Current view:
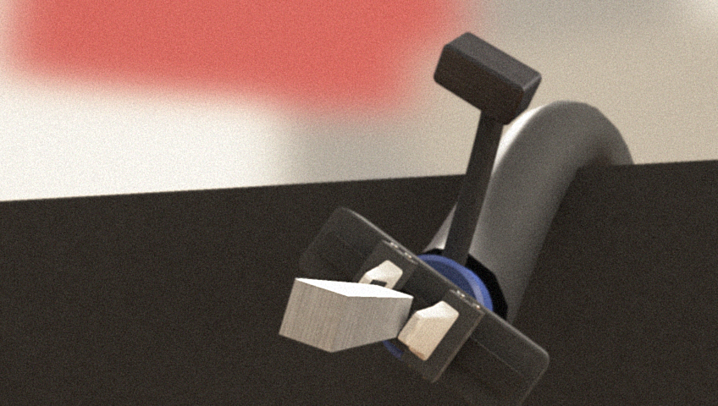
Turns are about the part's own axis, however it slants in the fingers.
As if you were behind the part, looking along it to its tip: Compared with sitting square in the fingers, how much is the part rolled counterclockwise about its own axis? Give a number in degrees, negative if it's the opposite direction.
-19.6
